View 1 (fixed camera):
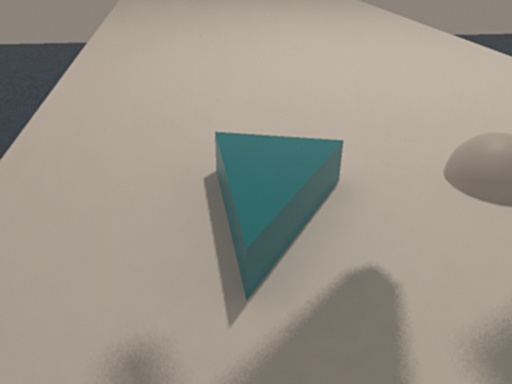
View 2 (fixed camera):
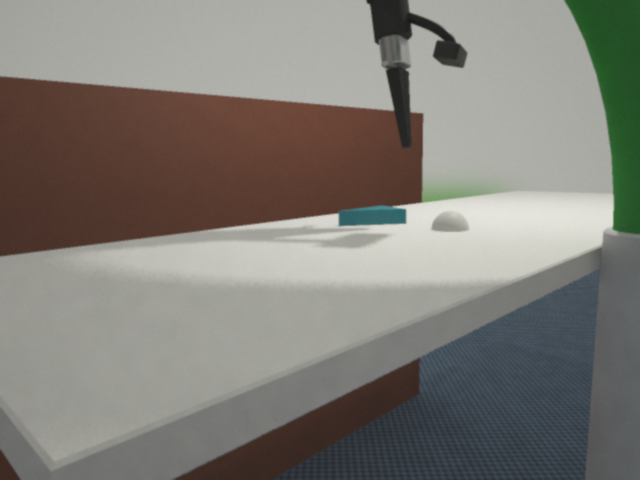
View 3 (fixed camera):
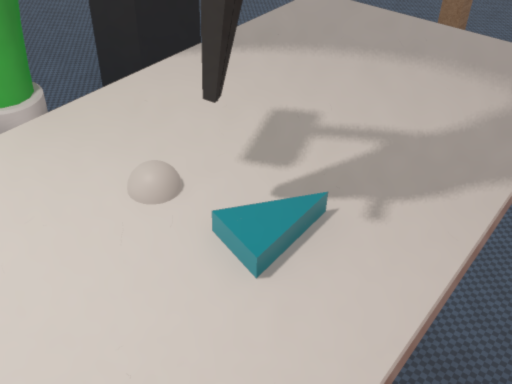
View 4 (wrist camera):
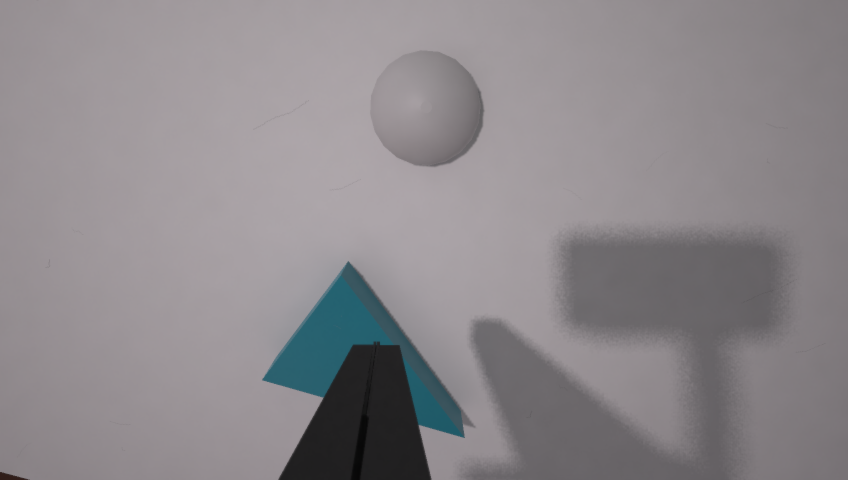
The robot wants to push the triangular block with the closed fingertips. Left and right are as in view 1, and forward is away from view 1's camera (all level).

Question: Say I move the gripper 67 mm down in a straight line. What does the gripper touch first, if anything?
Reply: Nothing
